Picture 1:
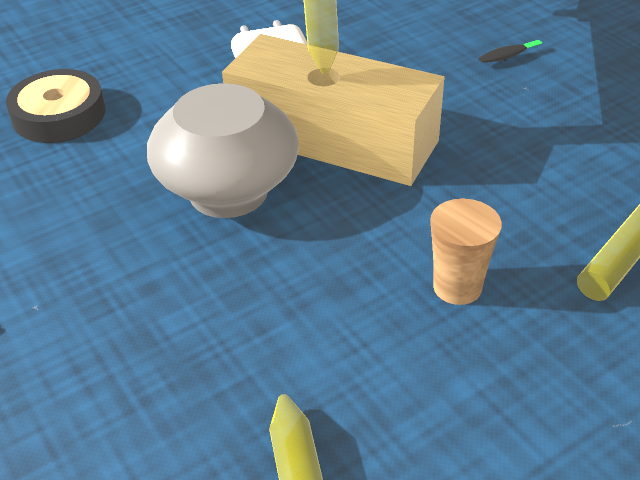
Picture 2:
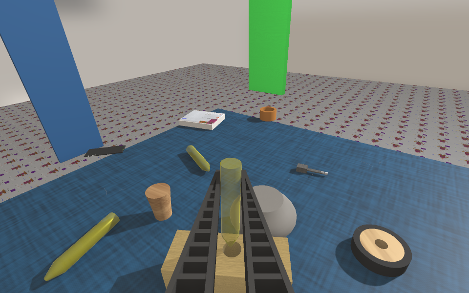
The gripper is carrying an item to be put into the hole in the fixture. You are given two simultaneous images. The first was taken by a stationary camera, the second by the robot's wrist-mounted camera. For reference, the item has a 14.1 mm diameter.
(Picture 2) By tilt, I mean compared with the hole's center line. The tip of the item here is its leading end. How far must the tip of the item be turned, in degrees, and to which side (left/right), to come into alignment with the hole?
3 degrees, right
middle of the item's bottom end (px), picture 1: [325, 72]
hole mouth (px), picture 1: [323, 77]
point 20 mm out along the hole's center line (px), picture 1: [323, 39]
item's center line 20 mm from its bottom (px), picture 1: [322, 33]
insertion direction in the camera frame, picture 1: [0.02, 0.73, 0.69]
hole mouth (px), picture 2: [231, 248]
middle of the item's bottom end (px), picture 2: [230, 244]
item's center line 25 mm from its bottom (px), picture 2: [230, 221]
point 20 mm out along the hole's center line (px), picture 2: [231, 231]
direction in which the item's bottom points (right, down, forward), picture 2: [-0.01, 0.89, 0.46]
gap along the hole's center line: 3.6 mm
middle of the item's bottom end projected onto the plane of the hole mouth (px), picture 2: [230, 247]
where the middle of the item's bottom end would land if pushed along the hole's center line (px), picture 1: [325, 78]
